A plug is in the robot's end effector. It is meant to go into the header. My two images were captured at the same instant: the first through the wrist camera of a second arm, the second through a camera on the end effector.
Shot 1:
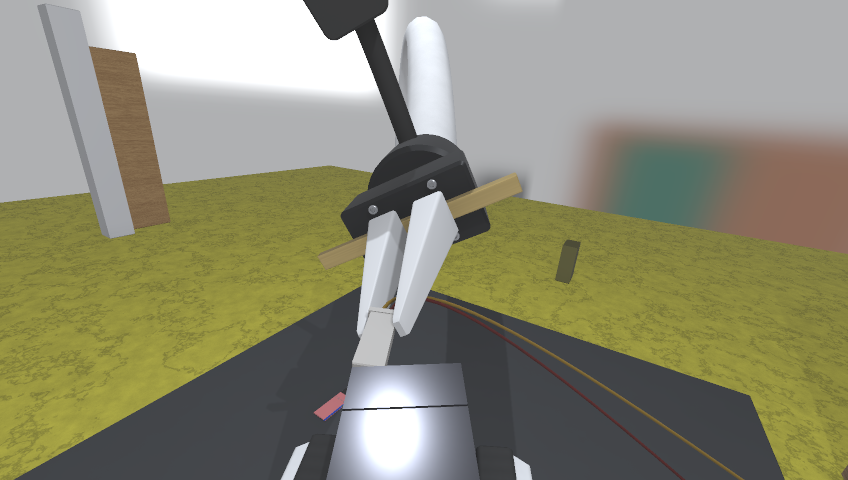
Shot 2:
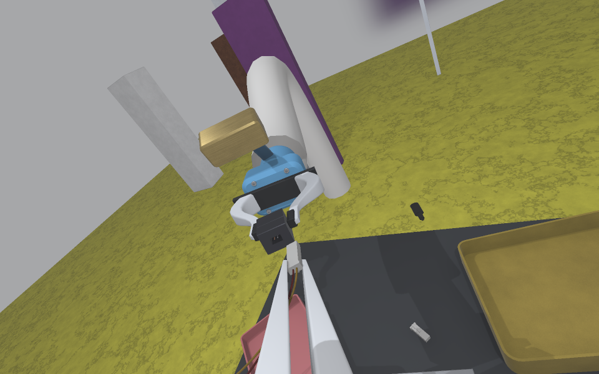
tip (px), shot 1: [367, 373]
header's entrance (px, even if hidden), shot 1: [408, 397]
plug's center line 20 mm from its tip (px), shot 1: [382, 323]
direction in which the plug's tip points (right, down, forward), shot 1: [-0.07, 0.42, -0.91]
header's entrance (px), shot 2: [276, 239]
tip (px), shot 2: [293, 245]
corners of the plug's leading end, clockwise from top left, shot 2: [286, 245], [296, 240], [300, 245], [290, 250]
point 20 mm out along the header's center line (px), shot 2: [278, 256]
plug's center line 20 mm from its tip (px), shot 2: [294, 264]
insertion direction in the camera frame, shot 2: [-0.15, -0.38, 0.91]
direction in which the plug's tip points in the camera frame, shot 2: [-0.06, -0.42, 0.90]
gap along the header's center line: 10.7 mm
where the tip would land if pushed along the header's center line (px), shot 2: [291, 236]
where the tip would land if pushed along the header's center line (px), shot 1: [361, 409]
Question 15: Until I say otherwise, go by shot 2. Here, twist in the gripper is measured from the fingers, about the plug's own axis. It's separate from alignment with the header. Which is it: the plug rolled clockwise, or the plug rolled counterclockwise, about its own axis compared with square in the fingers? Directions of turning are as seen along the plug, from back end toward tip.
counterclockwise
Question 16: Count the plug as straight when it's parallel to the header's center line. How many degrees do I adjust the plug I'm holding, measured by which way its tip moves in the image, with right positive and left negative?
-5.1°
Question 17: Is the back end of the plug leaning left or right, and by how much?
Left, 5.1°
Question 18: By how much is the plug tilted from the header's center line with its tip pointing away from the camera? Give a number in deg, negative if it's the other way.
-1.9
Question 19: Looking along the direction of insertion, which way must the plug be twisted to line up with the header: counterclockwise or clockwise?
clockwise
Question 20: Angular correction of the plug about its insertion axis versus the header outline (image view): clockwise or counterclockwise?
clockwise
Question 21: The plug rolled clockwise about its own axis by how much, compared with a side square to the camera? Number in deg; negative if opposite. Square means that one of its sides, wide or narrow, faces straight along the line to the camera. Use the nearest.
-28.1
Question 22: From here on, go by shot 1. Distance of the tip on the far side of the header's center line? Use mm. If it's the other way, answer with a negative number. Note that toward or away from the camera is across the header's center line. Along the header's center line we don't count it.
+4.6
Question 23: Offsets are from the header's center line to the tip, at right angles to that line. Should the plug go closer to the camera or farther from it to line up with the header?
Closer
